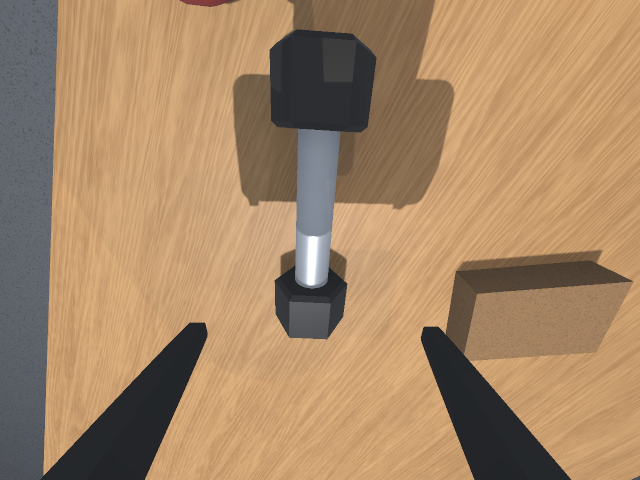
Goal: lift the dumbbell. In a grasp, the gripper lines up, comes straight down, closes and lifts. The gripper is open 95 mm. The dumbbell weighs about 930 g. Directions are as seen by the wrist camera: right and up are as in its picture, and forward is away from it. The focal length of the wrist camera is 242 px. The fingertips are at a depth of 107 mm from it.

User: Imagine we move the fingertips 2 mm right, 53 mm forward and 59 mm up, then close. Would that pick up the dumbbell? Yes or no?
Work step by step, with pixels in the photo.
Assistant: Open fingertips: [247, 209] and [391, 213]
Their height above the table: 21 mm
Way in: clear.
The fingers overlap it by 14 mm from their tips.
Width at the pads: 23 mm
Once gripped, the pads press on it head-on.
Weight: about 930 g
Center of mass: [314, 214], 2 mm horizontally from the middle of where it's gripped
The pads can hold that.
Answer: Yes
